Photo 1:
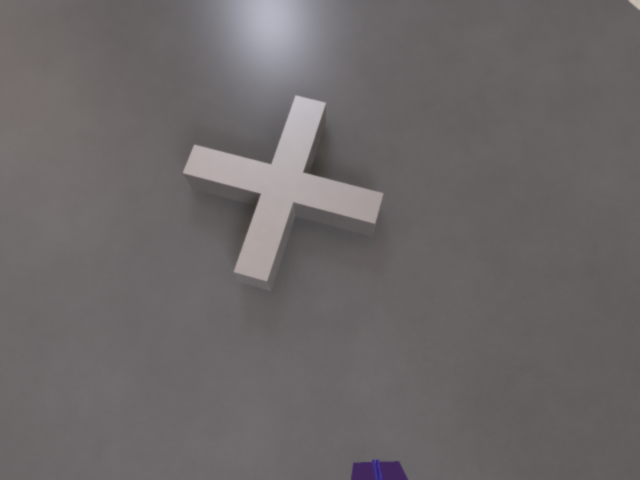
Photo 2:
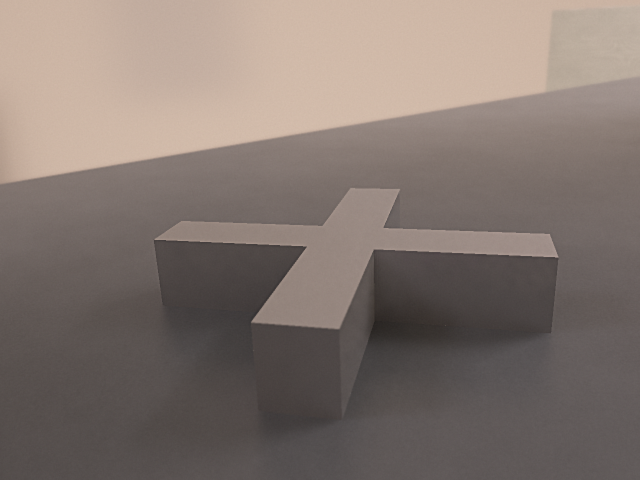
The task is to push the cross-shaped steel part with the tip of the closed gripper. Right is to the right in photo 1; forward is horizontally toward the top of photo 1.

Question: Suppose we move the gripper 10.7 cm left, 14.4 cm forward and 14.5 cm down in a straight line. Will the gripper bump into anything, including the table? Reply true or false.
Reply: false
